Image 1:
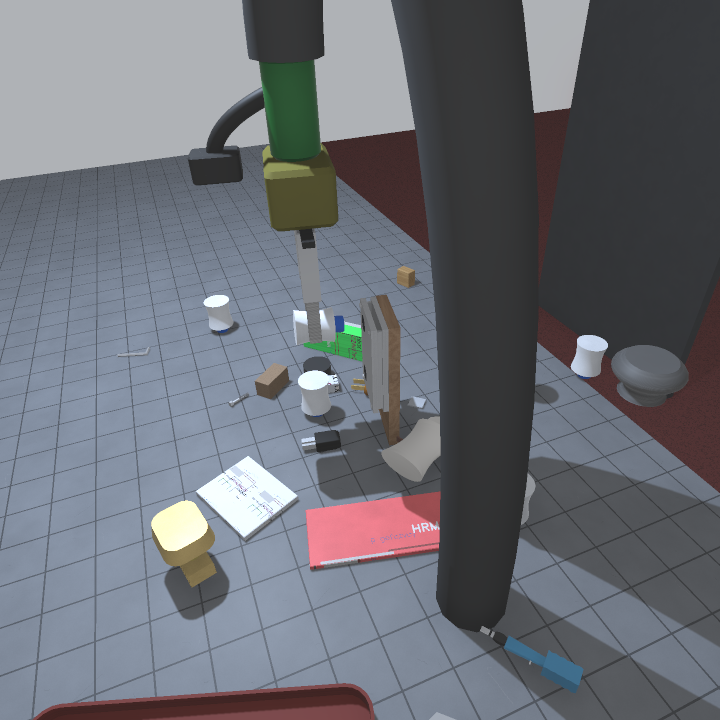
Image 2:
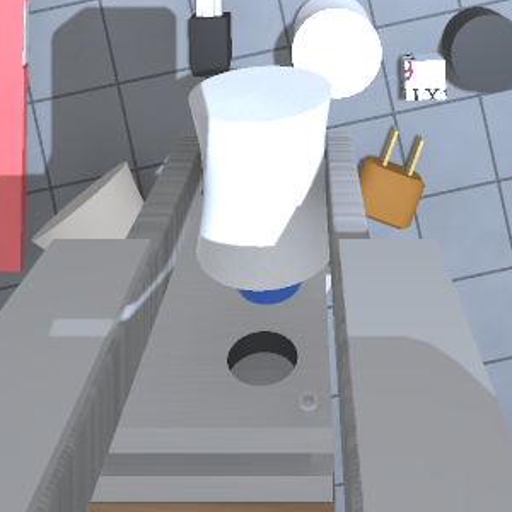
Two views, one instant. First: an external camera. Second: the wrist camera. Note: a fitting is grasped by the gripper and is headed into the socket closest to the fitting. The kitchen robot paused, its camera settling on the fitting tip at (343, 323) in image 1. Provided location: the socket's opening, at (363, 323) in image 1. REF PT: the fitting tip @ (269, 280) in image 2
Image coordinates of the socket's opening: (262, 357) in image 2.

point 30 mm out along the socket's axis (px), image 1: (334, 326)
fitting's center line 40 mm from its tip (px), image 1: (304, 326)
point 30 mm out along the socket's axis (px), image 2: (262, 241)
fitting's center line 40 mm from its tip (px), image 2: (262, 129)
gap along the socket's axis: 2.09 cm
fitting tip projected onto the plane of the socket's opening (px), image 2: (269, 361)
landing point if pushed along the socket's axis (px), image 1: (363, 321)
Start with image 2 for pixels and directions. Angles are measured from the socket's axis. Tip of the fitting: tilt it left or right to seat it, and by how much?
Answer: Left by 3°
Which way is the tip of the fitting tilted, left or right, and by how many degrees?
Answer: Right, 3 degrees
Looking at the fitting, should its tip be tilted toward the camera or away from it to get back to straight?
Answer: toward
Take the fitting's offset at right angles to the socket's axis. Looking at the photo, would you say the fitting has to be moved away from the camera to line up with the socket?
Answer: Yes
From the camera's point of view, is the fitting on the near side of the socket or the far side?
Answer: The near side.
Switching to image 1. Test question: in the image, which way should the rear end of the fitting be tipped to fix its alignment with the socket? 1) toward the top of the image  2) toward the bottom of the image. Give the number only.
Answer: 2
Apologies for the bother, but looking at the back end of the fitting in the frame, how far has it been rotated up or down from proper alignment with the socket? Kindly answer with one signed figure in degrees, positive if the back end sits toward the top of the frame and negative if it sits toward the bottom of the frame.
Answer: +2°
